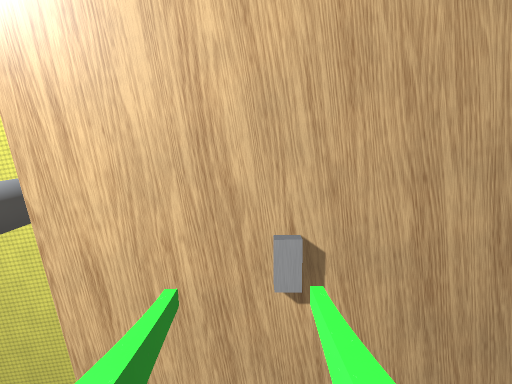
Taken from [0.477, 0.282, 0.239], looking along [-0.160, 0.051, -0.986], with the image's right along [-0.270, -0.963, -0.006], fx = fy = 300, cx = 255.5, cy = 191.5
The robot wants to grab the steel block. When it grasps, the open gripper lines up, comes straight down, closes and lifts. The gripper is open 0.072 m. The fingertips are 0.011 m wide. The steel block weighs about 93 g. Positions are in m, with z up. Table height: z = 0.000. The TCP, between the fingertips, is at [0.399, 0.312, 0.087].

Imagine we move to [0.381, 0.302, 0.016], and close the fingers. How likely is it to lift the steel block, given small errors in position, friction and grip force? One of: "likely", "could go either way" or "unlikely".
unlikely

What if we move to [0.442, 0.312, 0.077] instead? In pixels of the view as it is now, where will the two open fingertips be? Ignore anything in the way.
[158, 218] and [287, 215]

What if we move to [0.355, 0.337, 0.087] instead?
[161, 375] and [286, 373]

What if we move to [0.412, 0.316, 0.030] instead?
[187, 242] and [286, 240]

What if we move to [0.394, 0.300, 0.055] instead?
[210, 274] and [320, 272]

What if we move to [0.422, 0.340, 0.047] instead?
[143, 245] and [250, 242]

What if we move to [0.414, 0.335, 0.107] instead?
[110, 302] and [261, 299]

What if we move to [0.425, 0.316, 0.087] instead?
[155, 254] and [290, 251]

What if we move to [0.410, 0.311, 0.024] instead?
[196, 240] and [292, 238]
